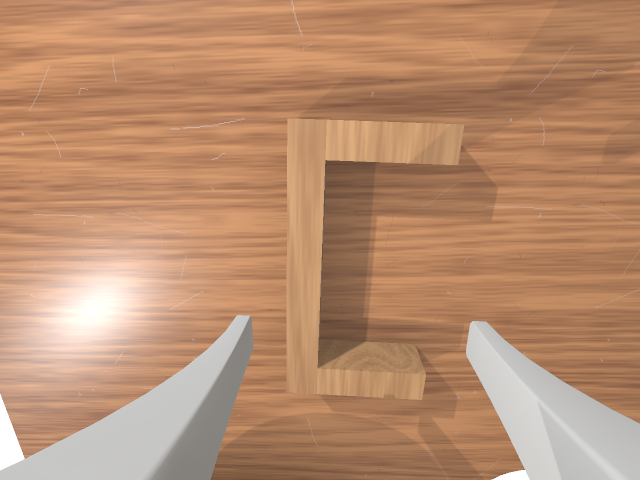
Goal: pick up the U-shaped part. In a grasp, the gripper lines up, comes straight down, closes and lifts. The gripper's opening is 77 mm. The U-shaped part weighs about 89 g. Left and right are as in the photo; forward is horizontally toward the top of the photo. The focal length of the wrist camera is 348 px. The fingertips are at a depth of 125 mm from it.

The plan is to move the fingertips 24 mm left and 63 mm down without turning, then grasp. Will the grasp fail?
No.
